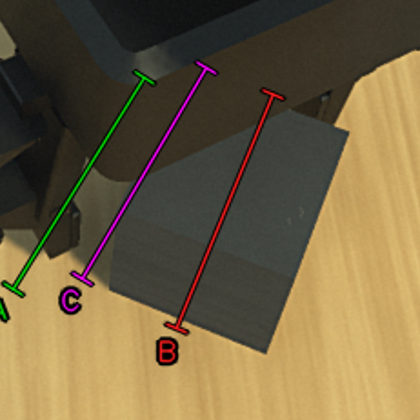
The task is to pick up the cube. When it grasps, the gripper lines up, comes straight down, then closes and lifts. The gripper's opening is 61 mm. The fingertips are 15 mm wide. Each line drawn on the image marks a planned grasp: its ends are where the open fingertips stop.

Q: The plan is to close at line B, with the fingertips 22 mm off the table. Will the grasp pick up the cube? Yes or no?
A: Yes
